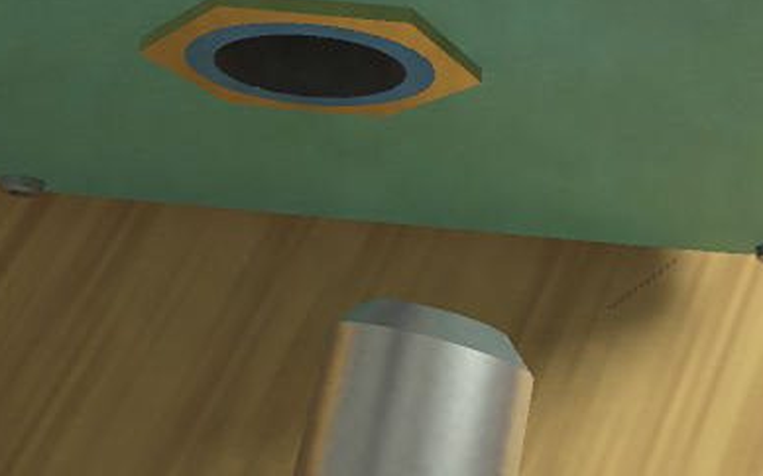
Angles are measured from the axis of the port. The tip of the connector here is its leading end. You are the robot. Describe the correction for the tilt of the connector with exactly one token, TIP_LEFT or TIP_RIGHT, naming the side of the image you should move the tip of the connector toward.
TIP_LEFT
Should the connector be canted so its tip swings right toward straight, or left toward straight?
Left
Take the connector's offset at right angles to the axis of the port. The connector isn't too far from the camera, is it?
Yes, it is.
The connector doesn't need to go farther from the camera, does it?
No, it doesn't.
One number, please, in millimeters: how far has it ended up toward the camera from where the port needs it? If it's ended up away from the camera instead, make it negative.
-0.9 mm
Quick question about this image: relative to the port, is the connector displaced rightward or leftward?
It's displaced rightward.
